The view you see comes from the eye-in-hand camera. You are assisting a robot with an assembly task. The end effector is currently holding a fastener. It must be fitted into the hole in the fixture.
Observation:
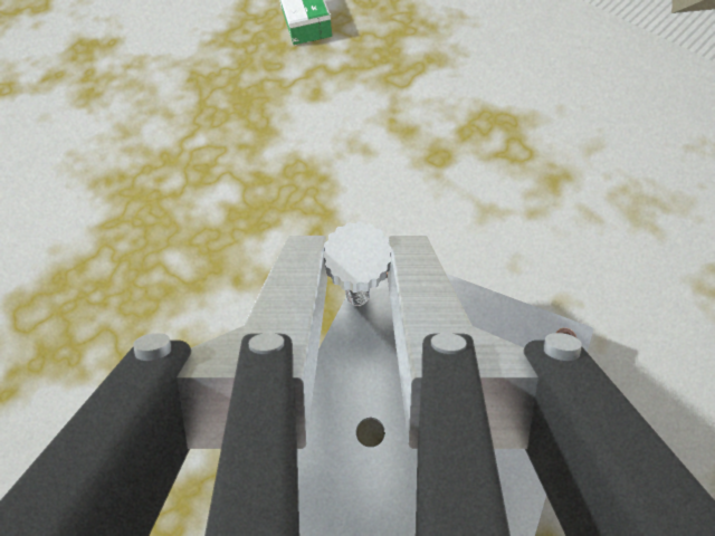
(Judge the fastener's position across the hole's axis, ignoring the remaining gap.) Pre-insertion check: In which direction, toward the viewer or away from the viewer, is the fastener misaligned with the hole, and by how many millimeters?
Away from the viewer, 33.3 mm
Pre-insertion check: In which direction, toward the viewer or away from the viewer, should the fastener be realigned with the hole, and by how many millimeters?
Toward the viewer, 33.3 mm
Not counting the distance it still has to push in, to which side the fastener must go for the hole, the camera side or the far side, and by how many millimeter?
To the camera side, 33.3 mm.
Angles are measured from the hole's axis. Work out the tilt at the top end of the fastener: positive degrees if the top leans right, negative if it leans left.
+2°
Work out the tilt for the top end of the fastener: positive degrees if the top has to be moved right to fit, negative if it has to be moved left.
-2°
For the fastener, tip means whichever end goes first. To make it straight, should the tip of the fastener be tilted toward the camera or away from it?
The tip should be tilted 6° toward the camera.
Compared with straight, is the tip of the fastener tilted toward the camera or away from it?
The tip is tilted 6° away from the camera.
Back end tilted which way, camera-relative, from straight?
Toward the camera.
